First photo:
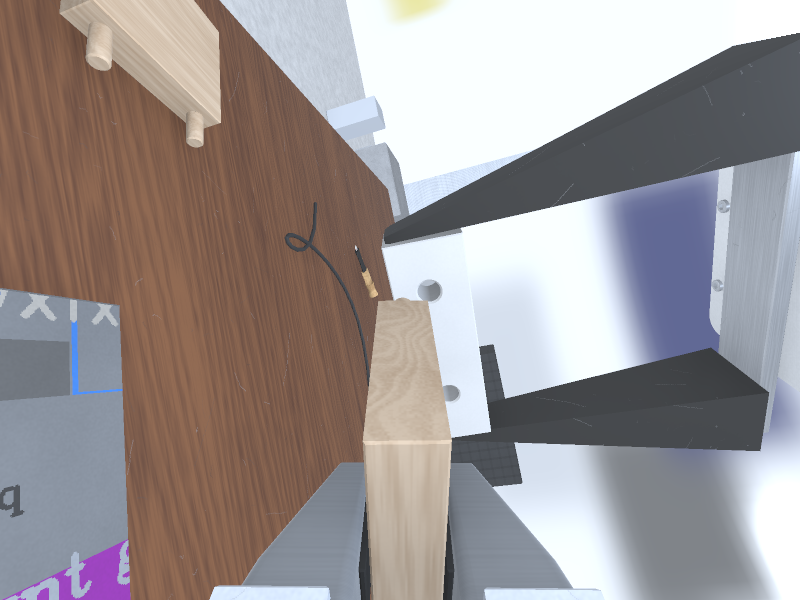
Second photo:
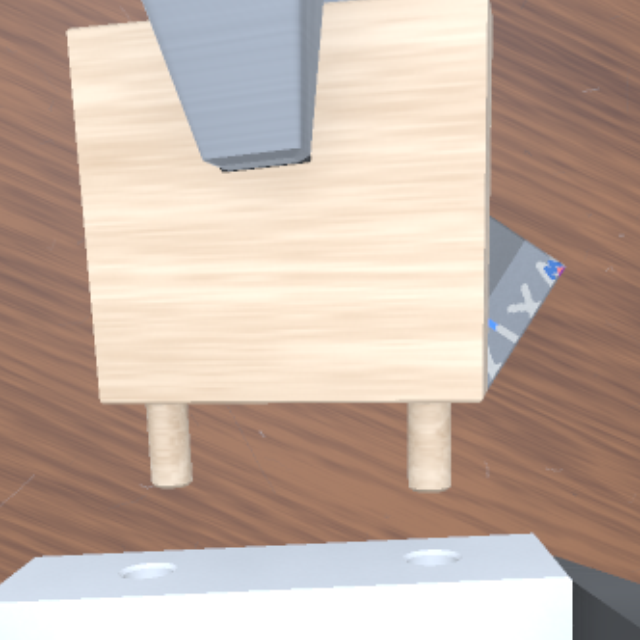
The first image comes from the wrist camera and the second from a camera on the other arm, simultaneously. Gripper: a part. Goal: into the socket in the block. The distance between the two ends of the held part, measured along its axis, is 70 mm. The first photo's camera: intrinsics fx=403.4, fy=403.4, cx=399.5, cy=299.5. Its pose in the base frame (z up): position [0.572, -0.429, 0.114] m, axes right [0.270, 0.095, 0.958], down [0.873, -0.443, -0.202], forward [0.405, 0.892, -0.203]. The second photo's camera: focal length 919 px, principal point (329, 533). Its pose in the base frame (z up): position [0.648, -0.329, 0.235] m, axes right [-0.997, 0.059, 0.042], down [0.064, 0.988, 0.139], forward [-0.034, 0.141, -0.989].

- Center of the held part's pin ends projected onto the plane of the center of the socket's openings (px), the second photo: (300, 542)
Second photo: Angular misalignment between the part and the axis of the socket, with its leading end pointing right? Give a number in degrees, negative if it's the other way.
-1
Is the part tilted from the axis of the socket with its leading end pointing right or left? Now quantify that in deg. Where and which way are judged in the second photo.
1° left
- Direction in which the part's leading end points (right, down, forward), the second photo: [0.03, 0.97, 0.25]
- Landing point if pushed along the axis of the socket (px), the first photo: (402, 350)
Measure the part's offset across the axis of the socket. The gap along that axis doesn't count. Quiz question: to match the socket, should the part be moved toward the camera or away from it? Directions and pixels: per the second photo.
Toward it
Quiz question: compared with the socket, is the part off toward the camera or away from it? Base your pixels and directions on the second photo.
Away from it
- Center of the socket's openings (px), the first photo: (439, 346)
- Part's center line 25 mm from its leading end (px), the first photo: (403, 412)
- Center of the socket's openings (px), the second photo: (289, 563)
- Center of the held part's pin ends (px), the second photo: (297, 487)
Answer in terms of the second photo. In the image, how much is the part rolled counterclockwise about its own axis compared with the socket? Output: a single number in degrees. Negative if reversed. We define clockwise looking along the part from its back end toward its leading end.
-11
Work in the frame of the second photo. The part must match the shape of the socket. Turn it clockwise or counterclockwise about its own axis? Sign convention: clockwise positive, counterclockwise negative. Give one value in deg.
-11
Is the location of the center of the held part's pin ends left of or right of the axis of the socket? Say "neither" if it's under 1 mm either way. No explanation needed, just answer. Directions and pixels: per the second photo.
Right
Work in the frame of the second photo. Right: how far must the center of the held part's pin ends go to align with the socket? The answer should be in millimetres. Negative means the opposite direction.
-2.0
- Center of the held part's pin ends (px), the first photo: (402, 365)
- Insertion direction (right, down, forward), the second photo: [0.05, 0.97, 0.23]
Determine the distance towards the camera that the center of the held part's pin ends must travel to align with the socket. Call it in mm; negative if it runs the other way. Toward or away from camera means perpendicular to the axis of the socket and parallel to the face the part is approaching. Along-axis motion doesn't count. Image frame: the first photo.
0.5
